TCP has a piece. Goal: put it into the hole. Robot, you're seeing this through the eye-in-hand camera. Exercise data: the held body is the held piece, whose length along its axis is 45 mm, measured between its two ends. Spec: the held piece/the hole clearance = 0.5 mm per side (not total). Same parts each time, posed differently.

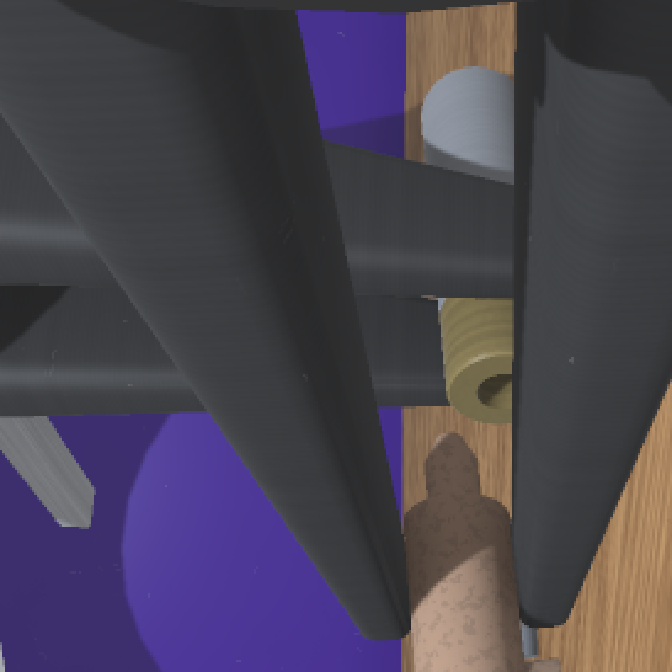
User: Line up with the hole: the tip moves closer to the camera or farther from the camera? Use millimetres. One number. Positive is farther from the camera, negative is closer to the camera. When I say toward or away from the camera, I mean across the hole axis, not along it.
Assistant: 7.5

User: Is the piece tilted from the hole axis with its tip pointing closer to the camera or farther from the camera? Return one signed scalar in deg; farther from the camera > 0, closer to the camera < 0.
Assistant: 0

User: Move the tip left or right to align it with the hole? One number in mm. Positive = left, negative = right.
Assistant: -7.7

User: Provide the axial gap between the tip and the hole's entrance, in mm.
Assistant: 11.3

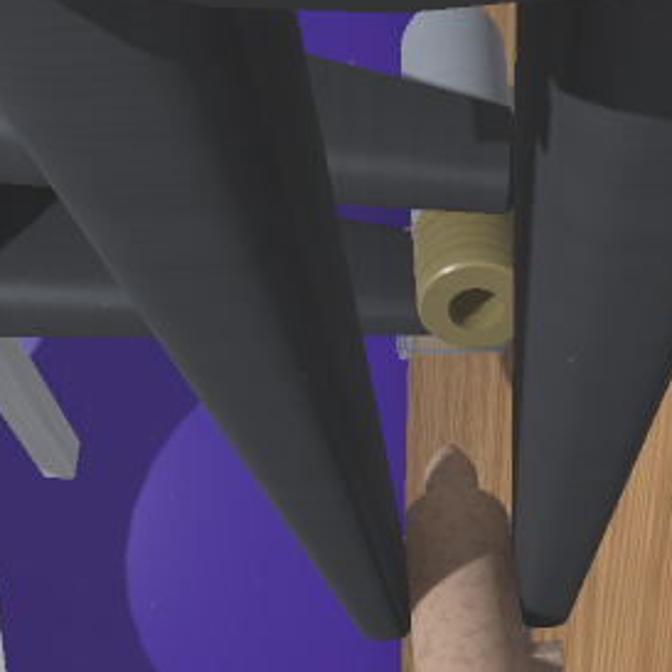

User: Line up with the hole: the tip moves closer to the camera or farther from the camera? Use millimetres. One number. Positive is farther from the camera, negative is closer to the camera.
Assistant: 0.7

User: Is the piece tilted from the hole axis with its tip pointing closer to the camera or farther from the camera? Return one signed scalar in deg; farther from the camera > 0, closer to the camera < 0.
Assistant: 9

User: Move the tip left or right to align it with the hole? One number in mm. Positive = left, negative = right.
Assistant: -5.1

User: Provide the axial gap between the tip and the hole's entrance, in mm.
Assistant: 22.4
